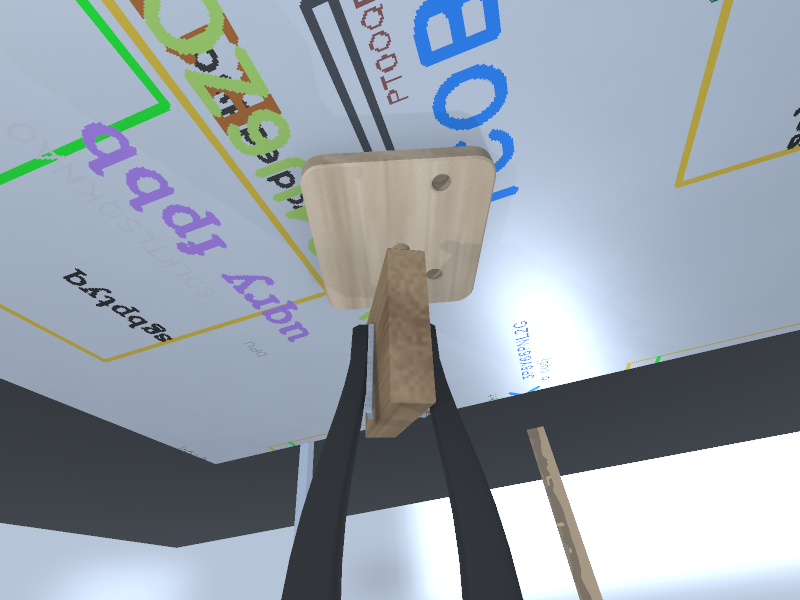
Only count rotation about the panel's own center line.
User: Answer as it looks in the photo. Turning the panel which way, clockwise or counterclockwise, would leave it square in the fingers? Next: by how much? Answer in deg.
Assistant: Counterclockwise, 11°
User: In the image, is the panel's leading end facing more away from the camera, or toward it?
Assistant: Away
